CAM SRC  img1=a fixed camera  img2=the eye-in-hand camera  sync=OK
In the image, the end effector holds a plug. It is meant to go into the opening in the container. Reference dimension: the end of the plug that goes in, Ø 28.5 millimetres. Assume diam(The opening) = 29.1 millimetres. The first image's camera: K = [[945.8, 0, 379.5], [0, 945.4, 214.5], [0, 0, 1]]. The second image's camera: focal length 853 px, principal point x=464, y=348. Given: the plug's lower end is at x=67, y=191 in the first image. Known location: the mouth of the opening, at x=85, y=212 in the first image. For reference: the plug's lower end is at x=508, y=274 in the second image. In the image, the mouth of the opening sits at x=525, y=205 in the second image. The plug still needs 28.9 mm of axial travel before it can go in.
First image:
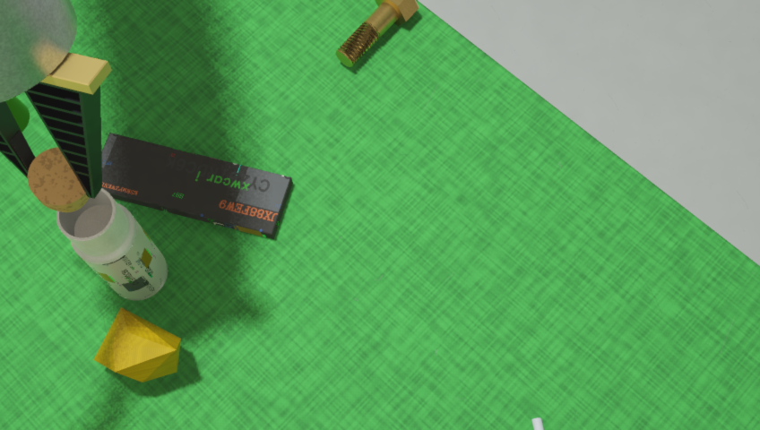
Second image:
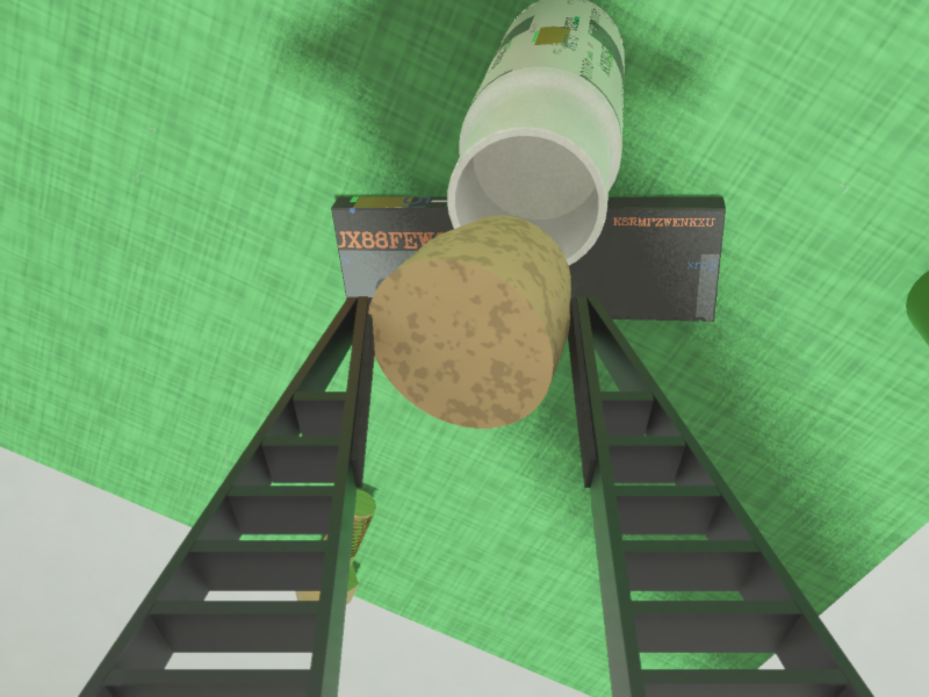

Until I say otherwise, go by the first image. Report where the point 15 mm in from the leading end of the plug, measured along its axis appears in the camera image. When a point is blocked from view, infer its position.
x=62, y=182
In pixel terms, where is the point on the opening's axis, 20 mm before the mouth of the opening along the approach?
x=73, y=198
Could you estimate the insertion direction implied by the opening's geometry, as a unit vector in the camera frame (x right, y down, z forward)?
[0.03, 0.36, 0.93]
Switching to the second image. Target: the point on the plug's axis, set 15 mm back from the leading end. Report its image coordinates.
x=478, y=317
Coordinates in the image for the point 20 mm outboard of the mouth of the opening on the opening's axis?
x=514, y=250
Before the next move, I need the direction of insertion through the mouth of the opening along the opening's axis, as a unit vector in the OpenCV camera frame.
[0.16, -0.55, 0.82]
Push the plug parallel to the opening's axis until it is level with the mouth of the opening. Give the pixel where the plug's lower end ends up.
x=525, y=205
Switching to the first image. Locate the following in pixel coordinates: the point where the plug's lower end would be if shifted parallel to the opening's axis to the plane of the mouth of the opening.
x=85, y=212
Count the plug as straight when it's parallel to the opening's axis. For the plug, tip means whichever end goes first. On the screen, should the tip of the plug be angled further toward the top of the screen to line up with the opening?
No
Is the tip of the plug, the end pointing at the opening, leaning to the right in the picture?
No
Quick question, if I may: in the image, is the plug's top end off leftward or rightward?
It is off 11° rightward.
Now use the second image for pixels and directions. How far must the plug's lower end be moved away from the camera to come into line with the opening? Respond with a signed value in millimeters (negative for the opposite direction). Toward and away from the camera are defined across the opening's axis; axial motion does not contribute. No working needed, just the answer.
0
